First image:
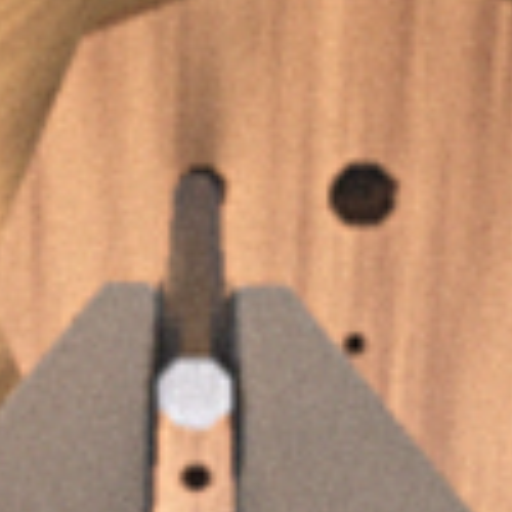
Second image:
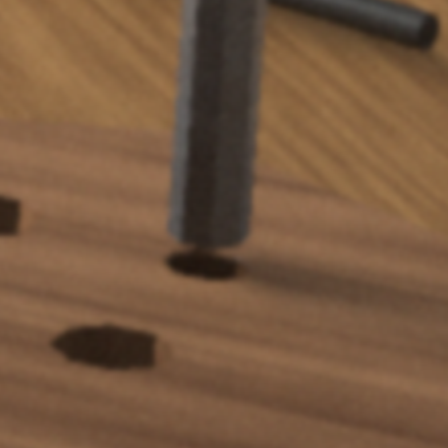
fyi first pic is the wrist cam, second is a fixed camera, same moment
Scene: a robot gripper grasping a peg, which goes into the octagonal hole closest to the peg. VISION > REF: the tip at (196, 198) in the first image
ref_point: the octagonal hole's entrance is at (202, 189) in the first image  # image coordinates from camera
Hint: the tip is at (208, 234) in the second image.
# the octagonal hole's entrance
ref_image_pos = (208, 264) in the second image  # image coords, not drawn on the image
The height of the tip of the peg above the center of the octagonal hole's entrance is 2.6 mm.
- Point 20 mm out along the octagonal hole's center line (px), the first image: (195, 230)
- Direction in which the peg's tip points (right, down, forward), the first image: [0.02, -0.28, 0.96]
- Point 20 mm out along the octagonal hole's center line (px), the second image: (228, 58)
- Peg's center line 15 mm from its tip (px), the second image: (219, 81)
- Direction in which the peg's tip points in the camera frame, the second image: [-0.08, 0.95, 0.30]
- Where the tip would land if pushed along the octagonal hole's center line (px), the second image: (206, 261)
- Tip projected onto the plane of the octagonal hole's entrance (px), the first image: (197, 193)
